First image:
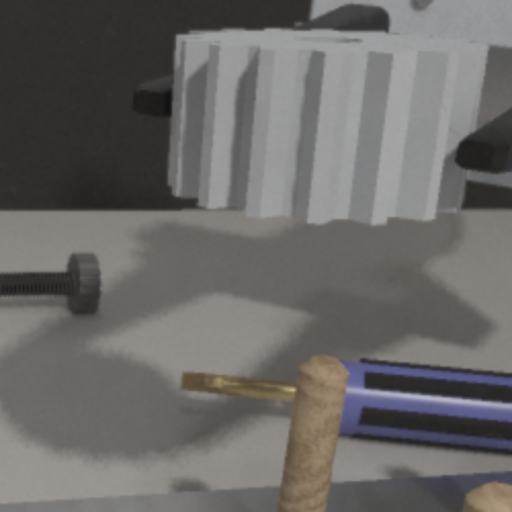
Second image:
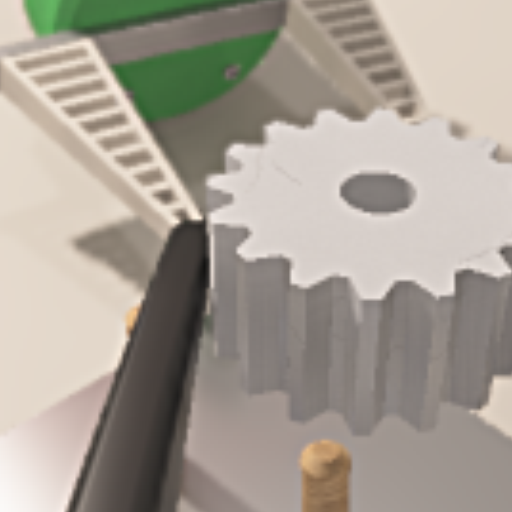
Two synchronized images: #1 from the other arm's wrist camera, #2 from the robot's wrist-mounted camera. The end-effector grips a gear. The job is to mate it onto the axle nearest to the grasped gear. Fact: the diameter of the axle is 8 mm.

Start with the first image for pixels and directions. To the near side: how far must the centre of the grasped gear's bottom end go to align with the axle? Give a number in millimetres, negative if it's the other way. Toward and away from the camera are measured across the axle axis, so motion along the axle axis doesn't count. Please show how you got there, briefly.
The first image: lower end at [311, 191], axle at [325, 359]
The second image: lower end at [368, 323], axle at [325, 451]
Let g be the gap along the axis, d the offset away from the first image's camera, and s the offset to the right in the first image
s ≈ -6.1 mm
In the first image it looks 25.7 mm out along the axis: 0.95 g + 0.32 d + 0.01 s = 25.7
In the second image it looks 18.3 mm out along the axis: 0.67 g - 0.72 d - 0.19 s = 18.3
Solving: g = 26.8 mm, d = 1.1 mm
Answer: 1.1
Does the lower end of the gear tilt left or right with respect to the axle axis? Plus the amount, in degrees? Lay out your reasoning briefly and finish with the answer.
Lower end at [311, 191]
20 mm back along its center line: [326, 58]
If it were straight, that would be at [331, 58]
The difference has a component of 5.2 px left
At about 6.84 px/mm, that's 5.2 / 6.84 = 0.8 mm
Its rear end leans asin(0.8 / 20) = 2° that way, so its lower end points right
Answer: Right, 2 degrees
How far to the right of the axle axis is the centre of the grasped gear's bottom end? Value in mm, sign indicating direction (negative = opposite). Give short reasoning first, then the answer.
Lower end at [311, 191], axle at [325, 359]
Gap along the axis ≈ 26.8 mm
Pushed straight on, it lands at [287, 352]
Its miss has a component of 38.2 px left
Scale that way ≈ 6.23 px/mm
Offset = 38.2 / 6.23 = 6.1 mm
Answer: -6.1
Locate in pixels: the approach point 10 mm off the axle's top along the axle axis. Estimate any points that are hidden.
[335, 301]
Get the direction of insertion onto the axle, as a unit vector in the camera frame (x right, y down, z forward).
[-0.05, 0.92, 0.38]
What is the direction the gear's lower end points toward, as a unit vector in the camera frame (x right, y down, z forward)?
[-0.01, 0.92, 0.38]
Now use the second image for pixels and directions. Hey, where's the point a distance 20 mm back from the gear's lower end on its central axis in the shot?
[377, 209]
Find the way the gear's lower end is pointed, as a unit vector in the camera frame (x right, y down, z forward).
[-0.06, 0.80, 0.60]
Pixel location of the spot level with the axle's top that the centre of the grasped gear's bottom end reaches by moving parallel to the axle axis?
[364, 448]
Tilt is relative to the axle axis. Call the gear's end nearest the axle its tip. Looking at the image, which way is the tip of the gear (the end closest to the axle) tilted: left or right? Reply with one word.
left
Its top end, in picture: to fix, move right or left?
left
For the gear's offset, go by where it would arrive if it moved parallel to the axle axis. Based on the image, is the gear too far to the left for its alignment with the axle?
No
